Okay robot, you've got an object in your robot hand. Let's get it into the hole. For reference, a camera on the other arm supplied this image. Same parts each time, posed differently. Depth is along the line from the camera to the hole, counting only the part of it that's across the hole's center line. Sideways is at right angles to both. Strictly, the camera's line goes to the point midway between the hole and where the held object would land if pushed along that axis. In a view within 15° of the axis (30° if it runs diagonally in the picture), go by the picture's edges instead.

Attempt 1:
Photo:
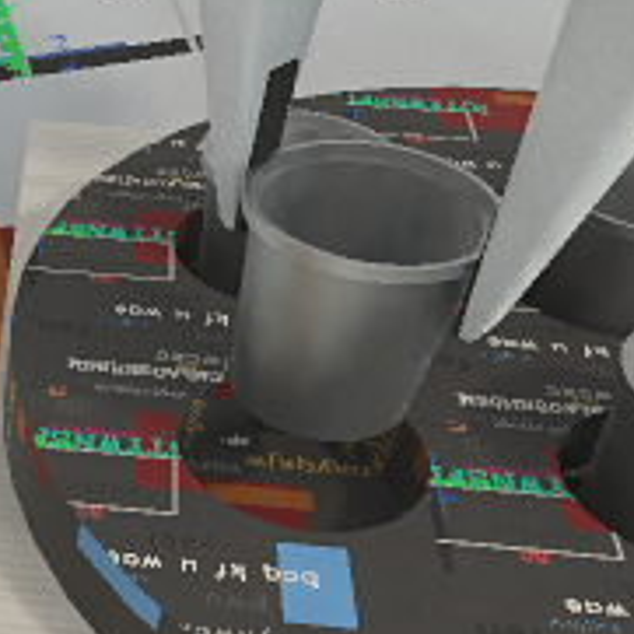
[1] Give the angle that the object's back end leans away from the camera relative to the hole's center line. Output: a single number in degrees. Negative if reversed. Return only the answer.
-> 0.1

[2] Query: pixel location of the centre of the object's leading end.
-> x=317, y=387

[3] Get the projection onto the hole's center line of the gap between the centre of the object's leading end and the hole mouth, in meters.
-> 0.0083 m

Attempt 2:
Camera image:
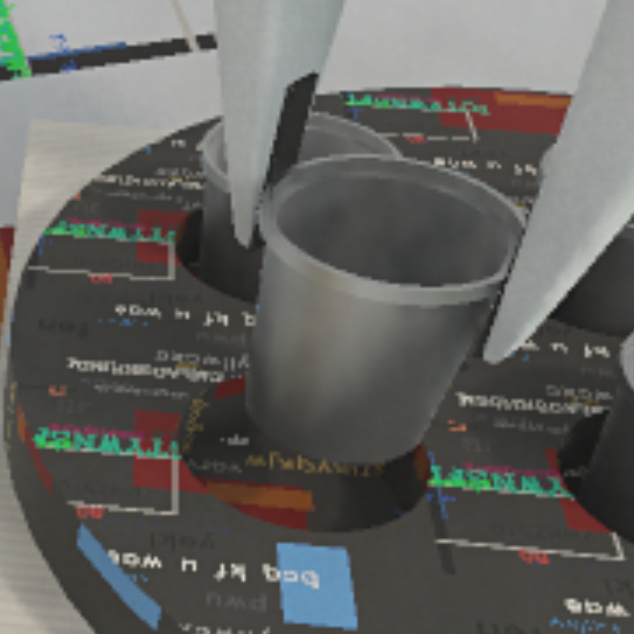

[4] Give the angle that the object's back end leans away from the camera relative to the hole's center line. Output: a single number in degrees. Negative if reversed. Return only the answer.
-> 0.1

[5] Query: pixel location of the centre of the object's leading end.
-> x=334, y=407

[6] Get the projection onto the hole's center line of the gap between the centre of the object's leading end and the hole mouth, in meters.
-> 0.0093 m

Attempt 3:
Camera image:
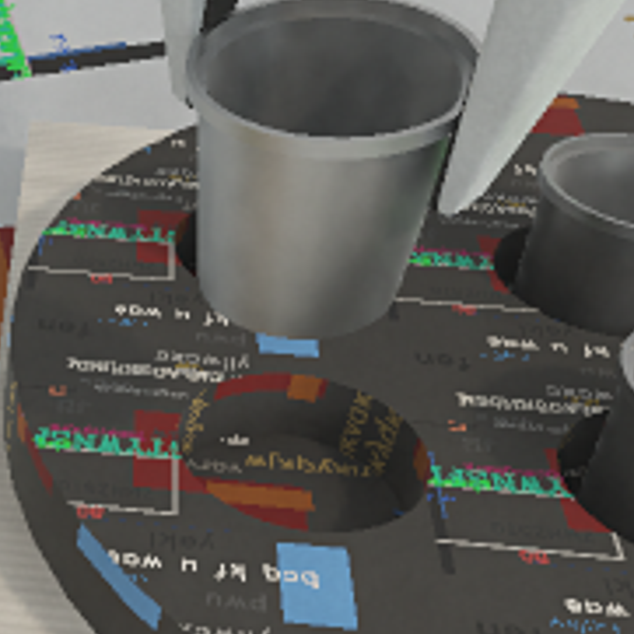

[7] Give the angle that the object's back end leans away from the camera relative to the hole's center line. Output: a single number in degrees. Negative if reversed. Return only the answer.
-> -6.1

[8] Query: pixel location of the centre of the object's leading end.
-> x=296, y=277

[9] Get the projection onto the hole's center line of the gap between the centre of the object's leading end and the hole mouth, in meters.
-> 0.0300 m

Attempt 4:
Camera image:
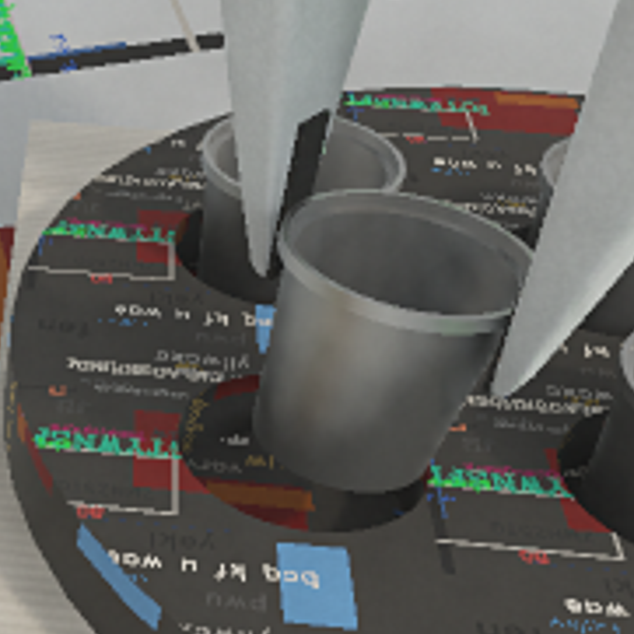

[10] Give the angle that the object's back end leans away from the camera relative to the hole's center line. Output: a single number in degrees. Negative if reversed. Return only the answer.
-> 3.4

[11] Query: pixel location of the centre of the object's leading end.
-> x=339, y=437

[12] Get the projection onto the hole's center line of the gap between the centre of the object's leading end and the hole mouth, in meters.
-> 0.0048 m

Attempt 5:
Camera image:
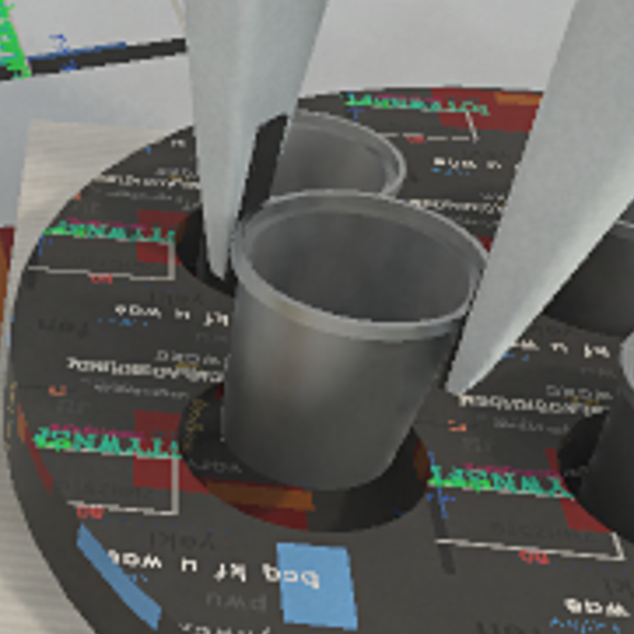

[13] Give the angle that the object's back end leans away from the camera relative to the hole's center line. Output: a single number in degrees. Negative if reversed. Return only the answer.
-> 0.0

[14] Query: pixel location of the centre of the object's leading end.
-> x=306, y=433

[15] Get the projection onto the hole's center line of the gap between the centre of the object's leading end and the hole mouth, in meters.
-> 0.0028 m

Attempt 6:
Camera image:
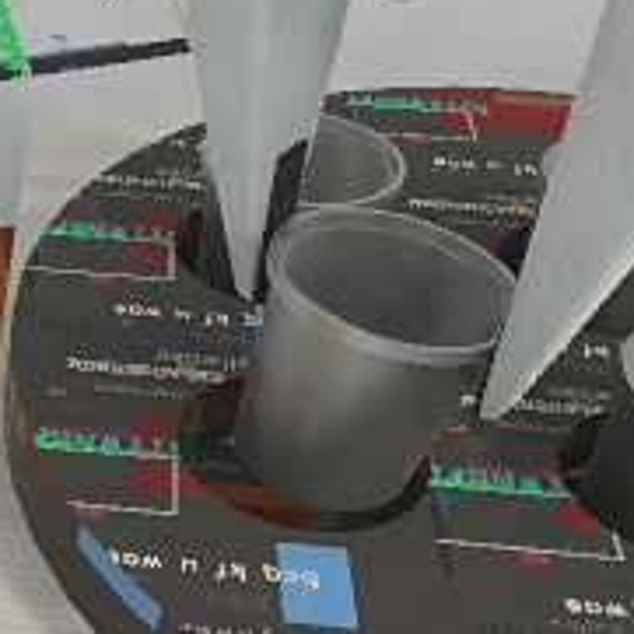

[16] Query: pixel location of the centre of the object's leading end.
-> x=318, y=452

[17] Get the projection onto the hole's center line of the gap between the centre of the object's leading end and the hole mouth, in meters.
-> 0.0023 m

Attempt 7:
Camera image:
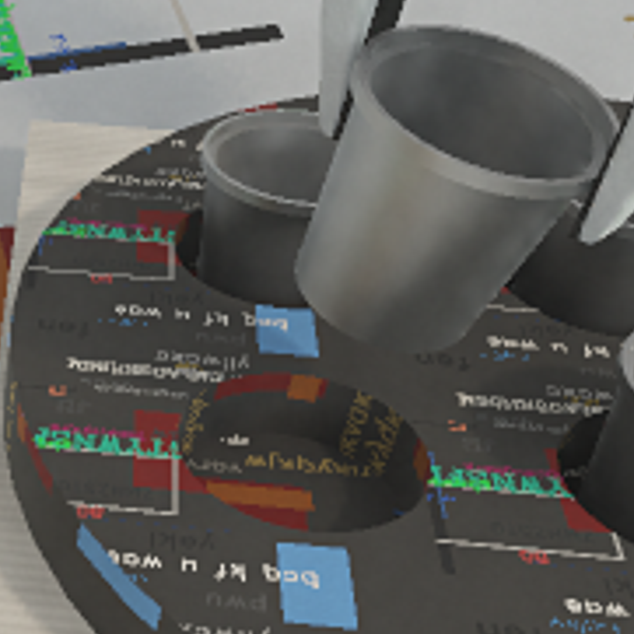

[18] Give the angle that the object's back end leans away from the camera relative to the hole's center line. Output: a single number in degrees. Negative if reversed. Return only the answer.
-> -3.7

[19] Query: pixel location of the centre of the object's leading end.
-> x=382, y=290

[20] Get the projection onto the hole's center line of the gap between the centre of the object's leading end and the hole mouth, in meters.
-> 0.0225 m

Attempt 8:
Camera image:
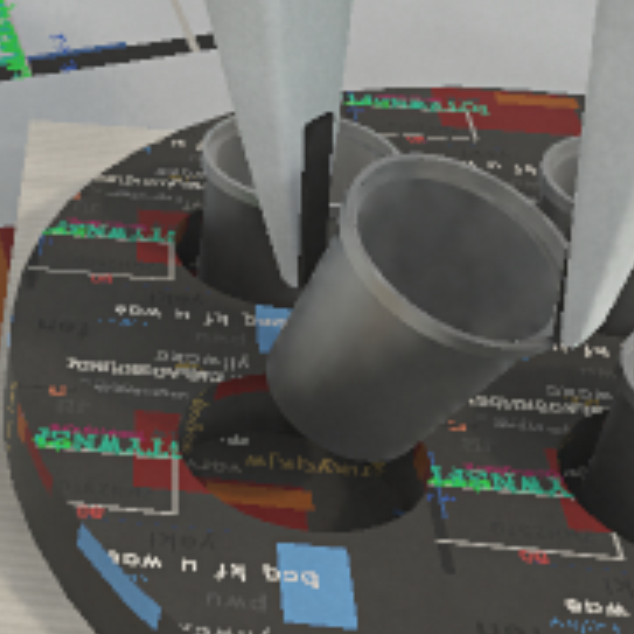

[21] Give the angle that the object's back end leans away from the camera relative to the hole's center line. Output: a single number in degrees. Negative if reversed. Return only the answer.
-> -8.1

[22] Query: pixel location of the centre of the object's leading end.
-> x=345, y=391

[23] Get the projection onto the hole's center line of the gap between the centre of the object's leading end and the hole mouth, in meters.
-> 0.0069 m
